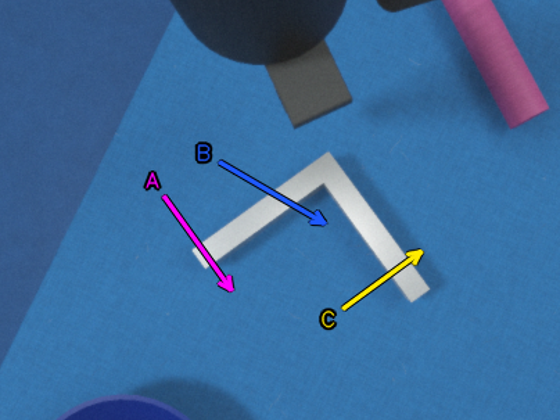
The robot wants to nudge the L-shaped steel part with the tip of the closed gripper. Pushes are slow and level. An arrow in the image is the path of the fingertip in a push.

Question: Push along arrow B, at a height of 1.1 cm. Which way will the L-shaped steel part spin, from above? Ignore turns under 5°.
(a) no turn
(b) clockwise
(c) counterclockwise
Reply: a
